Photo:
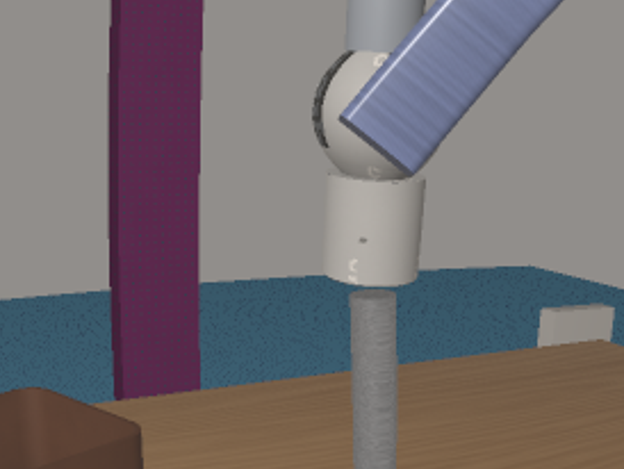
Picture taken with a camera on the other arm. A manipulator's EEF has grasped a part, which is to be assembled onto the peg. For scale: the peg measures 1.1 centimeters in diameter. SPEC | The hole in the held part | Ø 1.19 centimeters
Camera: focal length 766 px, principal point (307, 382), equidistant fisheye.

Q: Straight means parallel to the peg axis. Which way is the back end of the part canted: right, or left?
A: It's canted right.
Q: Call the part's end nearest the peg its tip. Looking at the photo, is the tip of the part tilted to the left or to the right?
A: To the left.
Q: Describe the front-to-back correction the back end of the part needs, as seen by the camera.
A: Leaning away from the camera
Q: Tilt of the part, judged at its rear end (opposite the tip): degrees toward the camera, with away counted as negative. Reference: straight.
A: 5°
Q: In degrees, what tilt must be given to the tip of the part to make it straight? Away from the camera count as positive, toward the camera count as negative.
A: -5°
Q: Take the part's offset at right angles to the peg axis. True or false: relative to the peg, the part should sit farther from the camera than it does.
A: True
